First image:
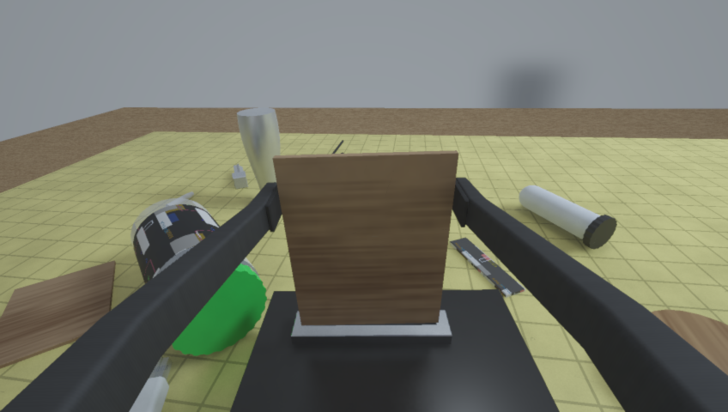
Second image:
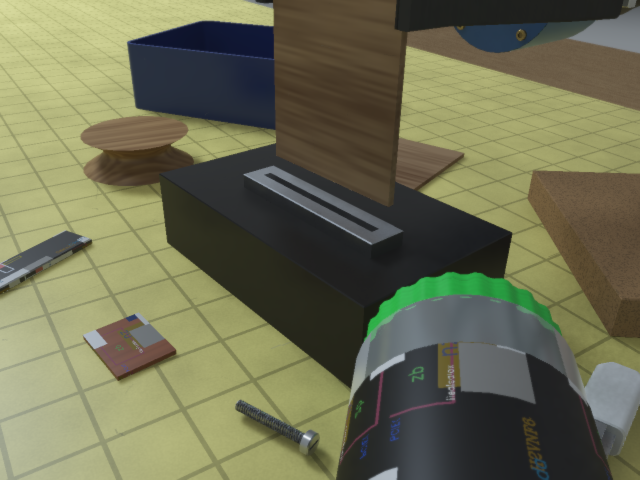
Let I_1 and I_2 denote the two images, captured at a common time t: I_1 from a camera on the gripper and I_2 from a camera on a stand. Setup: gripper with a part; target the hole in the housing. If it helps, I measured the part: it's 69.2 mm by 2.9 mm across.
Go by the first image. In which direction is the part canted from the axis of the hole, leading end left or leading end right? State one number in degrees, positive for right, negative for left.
0.0
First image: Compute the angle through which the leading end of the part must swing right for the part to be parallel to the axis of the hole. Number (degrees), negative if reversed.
0.0
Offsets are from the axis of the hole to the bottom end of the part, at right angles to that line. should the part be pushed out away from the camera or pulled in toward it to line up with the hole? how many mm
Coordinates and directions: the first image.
pushed out away from the camera, 6.8 mm
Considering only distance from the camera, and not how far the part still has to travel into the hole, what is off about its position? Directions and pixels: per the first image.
It is too close to the camera
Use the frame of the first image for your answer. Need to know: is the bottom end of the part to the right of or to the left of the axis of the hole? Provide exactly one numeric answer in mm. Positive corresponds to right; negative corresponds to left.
-0.6
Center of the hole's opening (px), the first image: x=370, y=322
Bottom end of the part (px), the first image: x=369, y=322
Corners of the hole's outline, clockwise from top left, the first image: x=306, y=319, x=435, y=319, x=437, y=325, x=305, y=325
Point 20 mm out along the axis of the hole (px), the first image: x=370, y=294
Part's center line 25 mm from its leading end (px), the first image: x=368, y=284
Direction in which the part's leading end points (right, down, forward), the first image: [0.03, 0.88, 0.48]
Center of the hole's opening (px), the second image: x=316, y=199
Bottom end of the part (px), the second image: x=329, y=178
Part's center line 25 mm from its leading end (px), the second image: x=331, y=120
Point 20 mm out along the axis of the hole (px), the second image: x=317, y=154
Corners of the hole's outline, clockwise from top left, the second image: x=263, y=174, x=270, y=172, x=379, y=228, x=371, y=231
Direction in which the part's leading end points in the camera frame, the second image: [-0.02, 0.87, 0.49]
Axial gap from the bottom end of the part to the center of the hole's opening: 8.0 mm
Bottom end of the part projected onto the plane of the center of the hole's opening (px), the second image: x=329, y=195
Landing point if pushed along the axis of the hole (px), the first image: x=369, y=332
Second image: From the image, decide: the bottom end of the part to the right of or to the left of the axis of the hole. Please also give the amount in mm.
5.4 mm right
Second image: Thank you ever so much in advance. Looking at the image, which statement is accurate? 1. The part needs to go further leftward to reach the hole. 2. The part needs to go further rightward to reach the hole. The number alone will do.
1
